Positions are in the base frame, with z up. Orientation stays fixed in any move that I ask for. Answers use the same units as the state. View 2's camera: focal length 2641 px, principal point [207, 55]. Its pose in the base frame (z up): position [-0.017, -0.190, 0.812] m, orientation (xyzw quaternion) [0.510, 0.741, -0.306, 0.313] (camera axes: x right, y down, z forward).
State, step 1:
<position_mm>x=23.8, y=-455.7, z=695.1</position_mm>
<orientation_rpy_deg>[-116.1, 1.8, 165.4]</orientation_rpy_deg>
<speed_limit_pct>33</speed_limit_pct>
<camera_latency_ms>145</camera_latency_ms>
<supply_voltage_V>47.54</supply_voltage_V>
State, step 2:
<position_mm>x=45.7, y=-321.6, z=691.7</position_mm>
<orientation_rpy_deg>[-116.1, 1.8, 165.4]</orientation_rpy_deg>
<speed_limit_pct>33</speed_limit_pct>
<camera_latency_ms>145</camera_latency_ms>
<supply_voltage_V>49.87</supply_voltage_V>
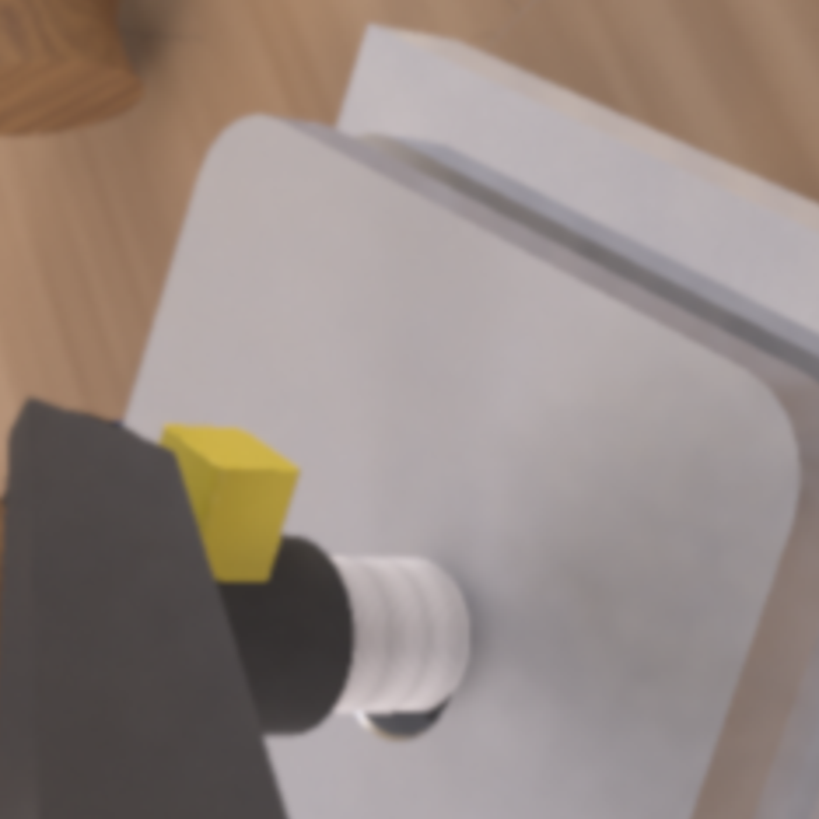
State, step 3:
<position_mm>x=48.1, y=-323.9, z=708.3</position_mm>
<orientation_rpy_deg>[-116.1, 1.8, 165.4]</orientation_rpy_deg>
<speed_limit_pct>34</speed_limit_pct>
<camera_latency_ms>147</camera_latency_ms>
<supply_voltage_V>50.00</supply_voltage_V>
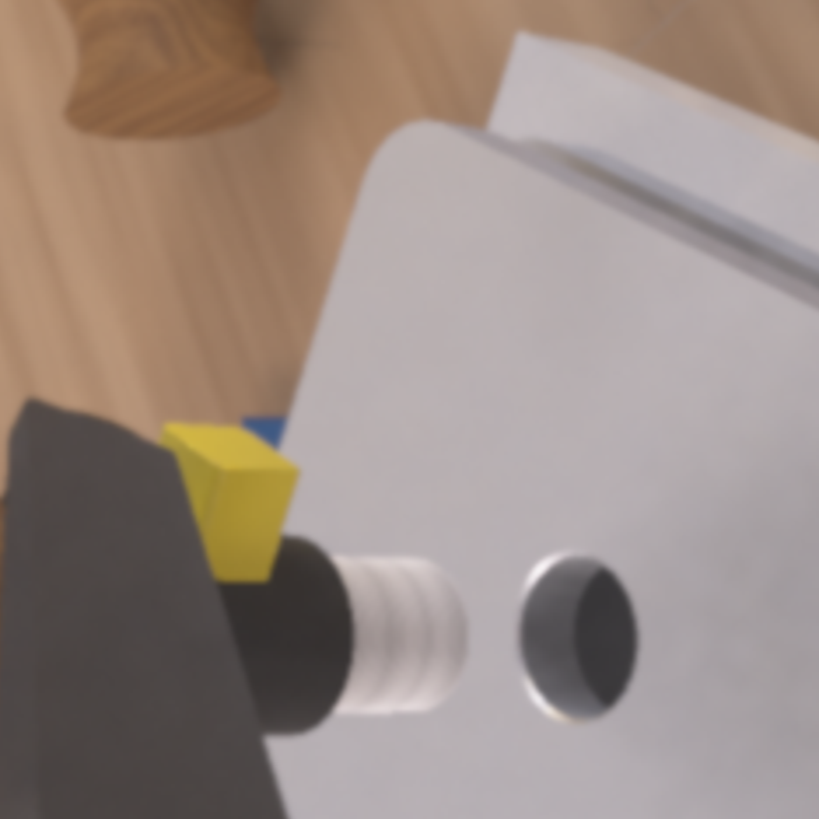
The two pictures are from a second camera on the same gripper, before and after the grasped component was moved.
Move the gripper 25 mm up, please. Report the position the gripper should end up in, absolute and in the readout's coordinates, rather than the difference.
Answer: x=48.1, y=-323.9, z=733.3

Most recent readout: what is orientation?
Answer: [-116.1, 1.8, 165.4]
